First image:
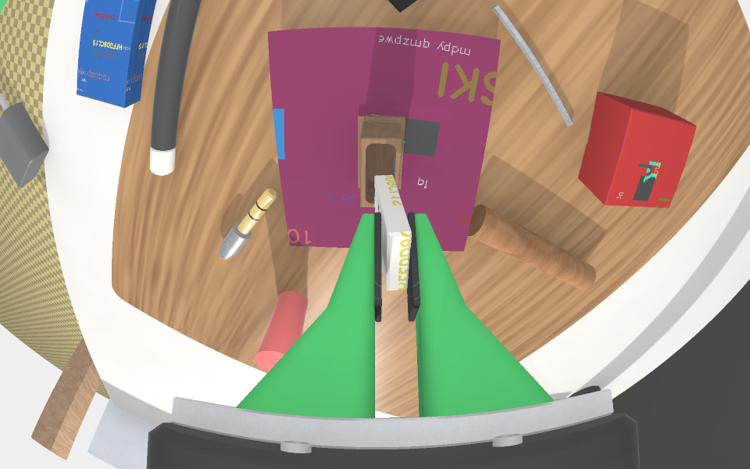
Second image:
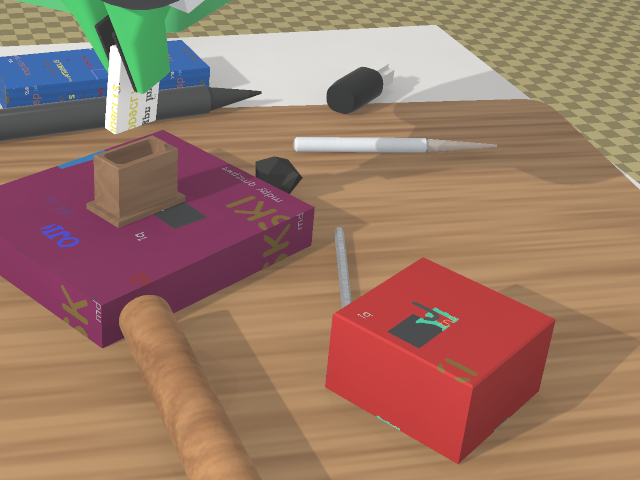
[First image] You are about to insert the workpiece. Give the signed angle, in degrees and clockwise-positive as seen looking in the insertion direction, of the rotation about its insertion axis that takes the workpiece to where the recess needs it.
+1.9°
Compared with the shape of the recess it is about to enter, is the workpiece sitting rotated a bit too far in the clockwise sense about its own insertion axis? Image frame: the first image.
No
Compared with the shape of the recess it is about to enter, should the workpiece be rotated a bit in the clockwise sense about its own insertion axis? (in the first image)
Yes
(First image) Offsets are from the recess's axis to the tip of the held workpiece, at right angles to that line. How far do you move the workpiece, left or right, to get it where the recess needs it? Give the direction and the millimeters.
1.1 mm left
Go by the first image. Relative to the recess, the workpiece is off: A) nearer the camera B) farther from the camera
B
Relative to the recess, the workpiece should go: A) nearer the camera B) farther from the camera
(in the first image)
A
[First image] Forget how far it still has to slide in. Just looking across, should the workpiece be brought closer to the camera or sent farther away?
closer
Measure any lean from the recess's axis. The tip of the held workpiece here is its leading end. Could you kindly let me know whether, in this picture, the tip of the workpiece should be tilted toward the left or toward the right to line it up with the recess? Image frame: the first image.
The tip should be tilted toward the right.
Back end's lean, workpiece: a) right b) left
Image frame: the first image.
a
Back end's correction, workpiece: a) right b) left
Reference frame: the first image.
b
